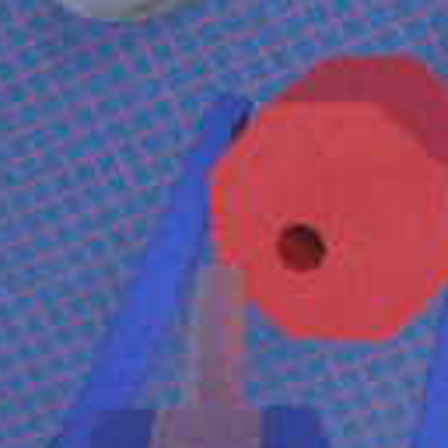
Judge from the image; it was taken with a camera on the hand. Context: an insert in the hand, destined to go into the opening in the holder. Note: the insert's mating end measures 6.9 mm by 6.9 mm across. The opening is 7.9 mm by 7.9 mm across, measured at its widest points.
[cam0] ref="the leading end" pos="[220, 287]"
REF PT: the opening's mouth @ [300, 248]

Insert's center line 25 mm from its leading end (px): [215, 348]
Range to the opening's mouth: 21.1 cm
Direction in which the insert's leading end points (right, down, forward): [0.01, -0.15, 0.99]
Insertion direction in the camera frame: [0.31, -0.21, 0.93]
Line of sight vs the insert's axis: 18 degrees
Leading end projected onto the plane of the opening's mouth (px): [267, 233]
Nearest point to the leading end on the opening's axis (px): [257, 304]
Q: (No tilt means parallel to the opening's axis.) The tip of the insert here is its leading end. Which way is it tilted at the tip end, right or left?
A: left
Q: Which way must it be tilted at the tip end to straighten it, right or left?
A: right
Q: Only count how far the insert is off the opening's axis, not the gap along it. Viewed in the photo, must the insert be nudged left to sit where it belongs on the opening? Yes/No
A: No
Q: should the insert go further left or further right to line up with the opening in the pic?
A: further right
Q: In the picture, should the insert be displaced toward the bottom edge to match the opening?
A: Yes
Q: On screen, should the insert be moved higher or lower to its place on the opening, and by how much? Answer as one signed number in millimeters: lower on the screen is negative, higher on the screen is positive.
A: -1.9 mm
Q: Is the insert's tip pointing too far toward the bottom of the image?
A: Yes
